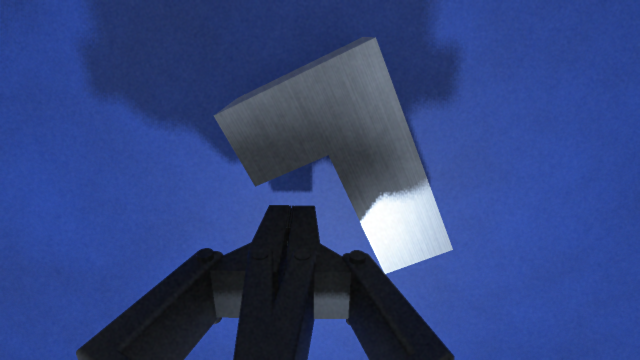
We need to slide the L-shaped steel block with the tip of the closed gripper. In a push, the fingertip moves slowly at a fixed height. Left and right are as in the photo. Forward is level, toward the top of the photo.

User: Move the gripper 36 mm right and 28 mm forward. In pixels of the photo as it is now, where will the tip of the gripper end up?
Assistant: [394, 154]

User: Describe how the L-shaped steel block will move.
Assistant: It slides, and turns counterclockwise by about 35° (seen from above).
